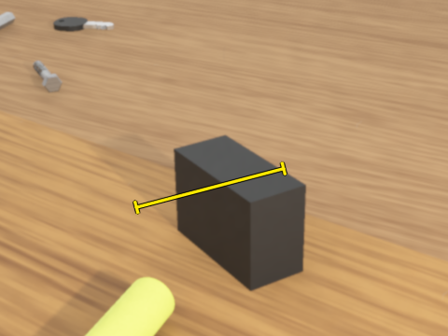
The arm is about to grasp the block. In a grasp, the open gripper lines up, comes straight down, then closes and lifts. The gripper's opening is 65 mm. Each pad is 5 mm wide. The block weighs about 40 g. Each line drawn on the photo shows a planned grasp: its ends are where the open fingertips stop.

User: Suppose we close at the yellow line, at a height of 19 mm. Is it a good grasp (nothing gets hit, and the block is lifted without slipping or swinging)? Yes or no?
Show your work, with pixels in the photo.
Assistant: Open fingertips: [136, 207] and [283, 168]
Way in: clear.
The fingers overlap it by 17 mm from their tips.
Width at the pads: 23 mm
Once gripped, the pads press on it head-on.
Weight: about 40 g
Center of mass: [237, 209], 18 mm horizontally from the middle of where it's gripped
The pads can hold that.
Answer: Yes
